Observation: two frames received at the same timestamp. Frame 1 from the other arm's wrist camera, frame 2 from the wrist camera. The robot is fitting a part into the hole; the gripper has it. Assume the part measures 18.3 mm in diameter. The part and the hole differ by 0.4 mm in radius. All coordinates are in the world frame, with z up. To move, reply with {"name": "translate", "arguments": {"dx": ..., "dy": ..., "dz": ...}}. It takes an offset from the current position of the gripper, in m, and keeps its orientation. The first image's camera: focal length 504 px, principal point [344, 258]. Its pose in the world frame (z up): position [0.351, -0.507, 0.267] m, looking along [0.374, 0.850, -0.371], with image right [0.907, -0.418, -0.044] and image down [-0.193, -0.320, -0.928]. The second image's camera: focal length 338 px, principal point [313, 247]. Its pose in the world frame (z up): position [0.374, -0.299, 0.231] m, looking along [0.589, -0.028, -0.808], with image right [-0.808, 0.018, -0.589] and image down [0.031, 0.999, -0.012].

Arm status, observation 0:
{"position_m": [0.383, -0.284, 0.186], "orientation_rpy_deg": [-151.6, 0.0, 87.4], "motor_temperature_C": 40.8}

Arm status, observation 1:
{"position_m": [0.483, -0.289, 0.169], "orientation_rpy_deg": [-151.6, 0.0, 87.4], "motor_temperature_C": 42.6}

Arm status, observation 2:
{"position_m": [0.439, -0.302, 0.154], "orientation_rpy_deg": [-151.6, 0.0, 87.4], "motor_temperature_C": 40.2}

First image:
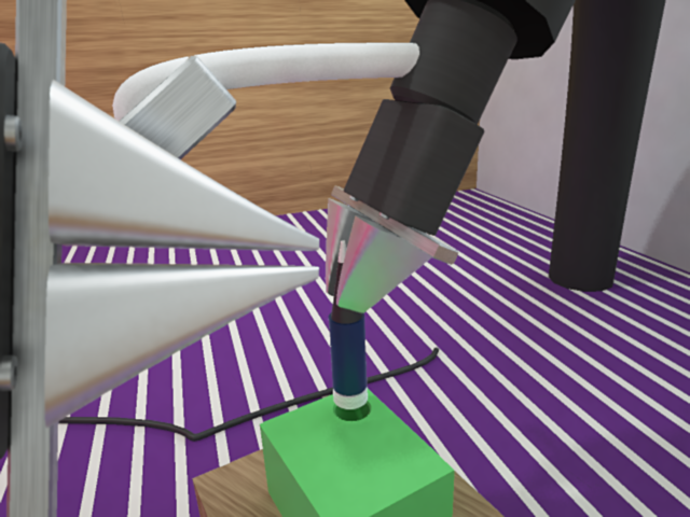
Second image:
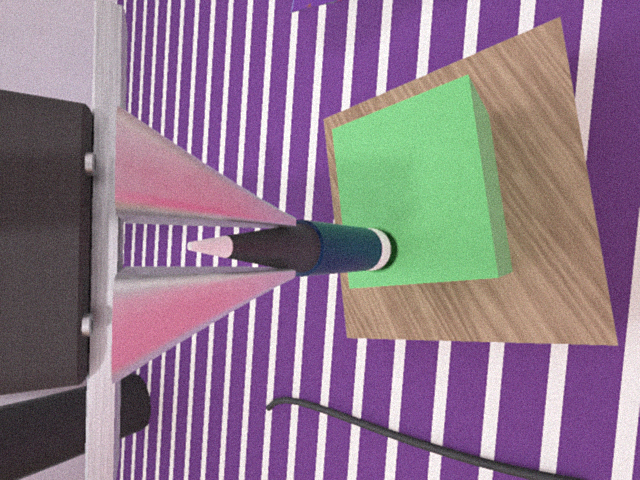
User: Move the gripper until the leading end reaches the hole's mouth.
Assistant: {"name": "translate", "arguments": {"dx": 0.001, "dy": 0.000, "dz": -0.006}}
